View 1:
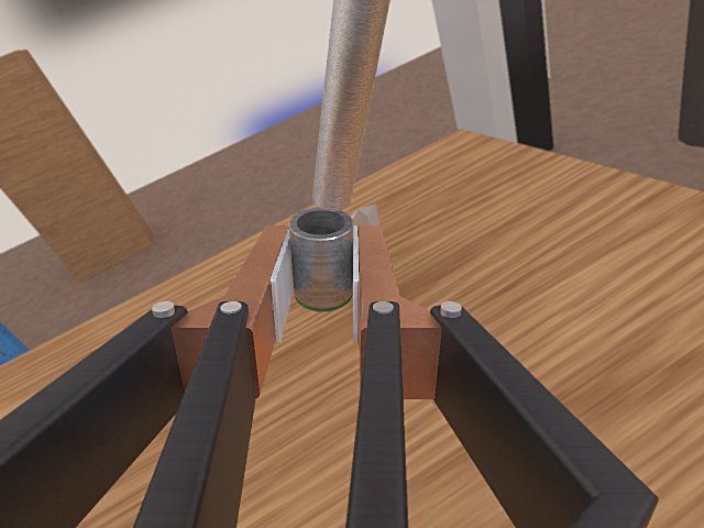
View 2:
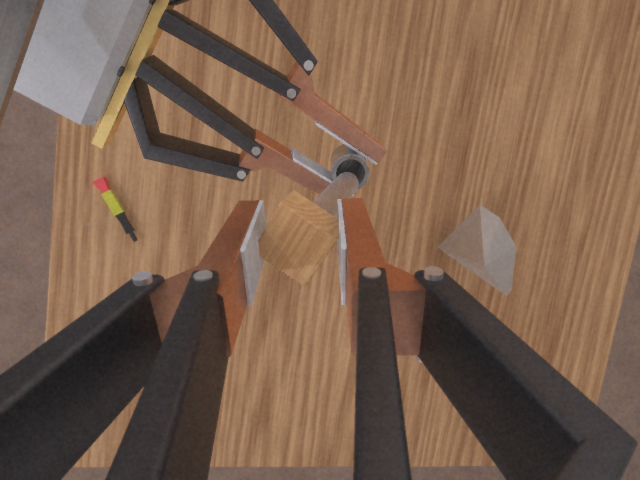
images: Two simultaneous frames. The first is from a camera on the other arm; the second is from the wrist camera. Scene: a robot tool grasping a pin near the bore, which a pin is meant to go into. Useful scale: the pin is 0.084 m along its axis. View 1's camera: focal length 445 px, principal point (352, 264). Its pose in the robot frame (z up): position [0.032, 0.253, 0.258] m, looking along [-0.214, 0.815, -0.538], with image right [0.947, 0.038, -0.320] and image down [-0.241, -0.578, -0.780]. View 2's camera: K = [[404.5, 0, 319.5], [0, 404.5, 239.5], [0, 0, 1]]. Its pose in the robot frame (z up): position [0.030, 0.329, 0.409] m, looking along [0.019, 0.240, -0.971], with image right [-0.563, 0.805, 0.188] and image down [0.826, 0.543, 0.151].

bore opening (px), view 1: (321, 222)
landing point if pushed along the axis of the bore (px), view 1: (332, 222)
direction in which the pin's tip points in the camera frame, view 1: [-0.15, 0.65, 0.75]
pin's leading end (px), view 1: (331, 197)
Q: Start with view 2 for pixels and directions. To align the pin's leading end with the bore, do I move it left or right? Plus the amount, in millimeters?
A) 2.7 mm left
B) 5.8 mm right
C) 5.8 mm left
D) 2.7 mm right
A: D
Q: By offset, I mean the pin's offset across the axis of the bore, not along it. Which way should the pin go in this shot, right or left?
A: It should go right.
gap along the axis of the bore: 8.7 mm
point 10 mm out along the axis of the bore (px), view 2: (351, 178)
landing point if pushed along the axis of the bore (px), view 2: (346, 178)
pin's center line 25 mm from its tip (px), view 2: (335, 197)
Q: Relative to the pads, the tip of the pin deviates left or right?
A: right
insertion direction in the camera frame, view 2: [0.01, -0.41, 0.91]
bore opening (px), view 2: (350, 173)
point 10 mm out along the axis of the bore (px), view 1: (320, 193)
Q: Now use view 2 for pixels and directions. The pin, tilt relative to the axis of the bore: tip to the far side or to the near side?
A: far side
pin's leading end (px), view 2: (347, 183)
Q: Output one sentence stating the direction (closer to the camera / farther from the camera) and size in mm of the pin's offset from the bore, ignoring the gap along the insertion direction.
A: The pin is 2.3 mm farther from the camera.
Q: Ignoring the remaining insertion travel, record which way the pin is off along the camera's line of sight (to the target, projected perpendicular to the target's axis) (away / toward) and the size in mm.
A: Away, 2.3 mm
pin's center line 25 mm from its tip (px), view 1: (342, 125)
